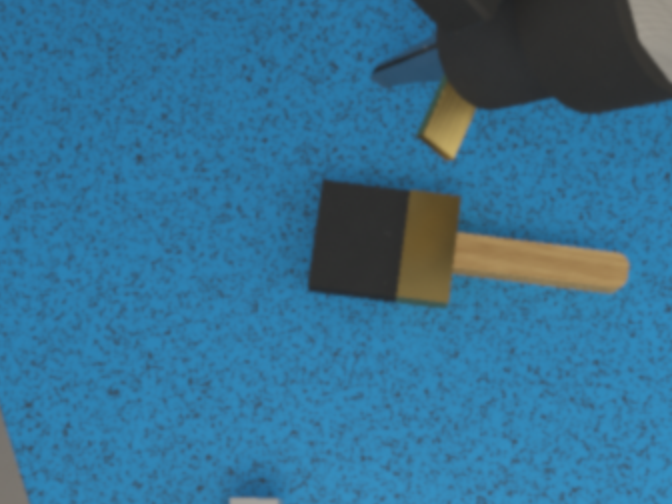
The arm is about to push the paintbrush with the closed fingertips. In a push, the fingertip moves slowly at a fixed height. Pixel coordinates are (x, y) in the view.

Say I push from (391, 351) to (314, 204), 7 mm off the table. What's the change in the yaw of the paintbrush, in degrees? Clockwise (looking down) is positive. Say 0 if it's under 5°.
28

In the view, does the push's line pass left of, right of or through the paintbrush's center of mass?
Left of it

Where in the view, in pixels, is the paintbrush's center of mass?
(437, 251)

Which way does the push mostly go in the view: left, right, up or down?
up
